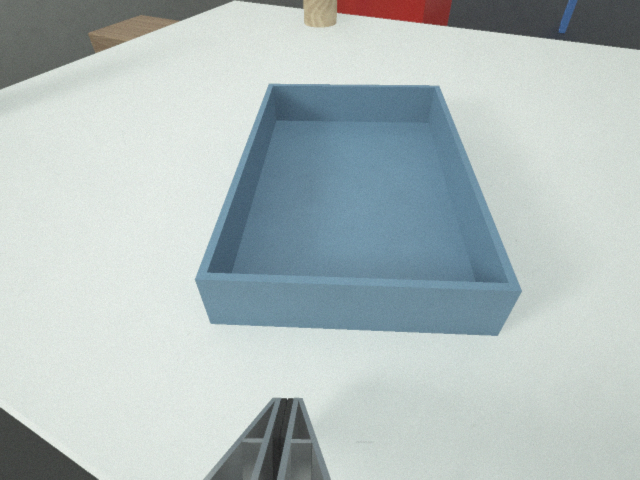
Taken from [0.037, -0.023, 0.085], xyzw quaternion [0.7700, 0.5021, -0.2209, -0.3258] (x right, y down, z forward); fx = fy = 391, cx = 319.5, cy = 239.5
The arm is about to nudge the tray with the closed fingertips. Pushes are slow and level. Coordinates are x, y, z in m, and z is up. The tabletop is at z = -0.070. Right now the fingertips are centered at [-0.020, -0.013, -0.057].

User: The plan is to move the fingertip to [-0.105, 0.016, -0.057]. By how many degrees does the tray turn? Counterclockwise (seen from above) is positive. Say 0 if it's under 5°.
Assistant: -8
